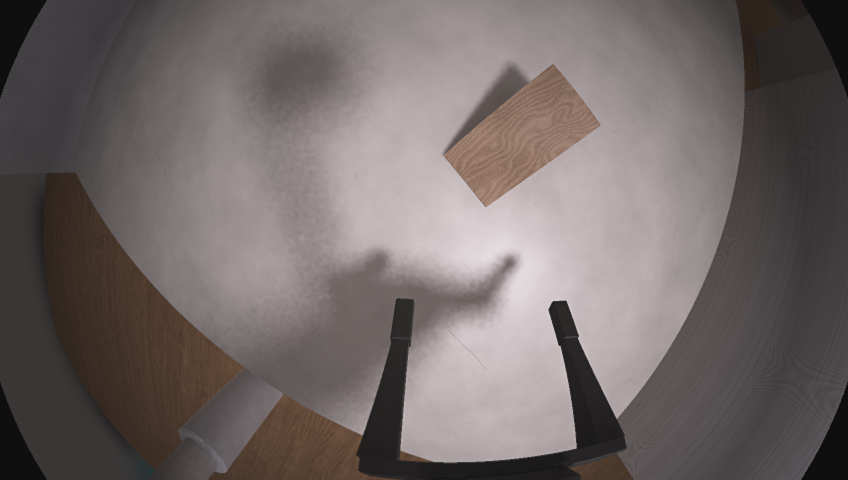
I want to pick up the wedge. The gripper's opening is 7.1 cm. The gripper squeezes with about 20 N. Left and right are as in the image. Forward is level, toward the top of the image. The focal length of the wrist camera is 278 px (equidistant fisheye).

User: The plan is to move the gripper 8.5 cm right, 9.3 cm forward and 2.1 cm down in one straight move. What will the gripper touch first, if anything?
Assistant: The wedge

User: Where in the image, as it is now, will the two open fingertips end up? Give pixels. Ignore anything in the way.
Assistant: (561, 132) and (647, 150)

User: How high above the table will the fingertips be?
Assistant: 3.0 cm
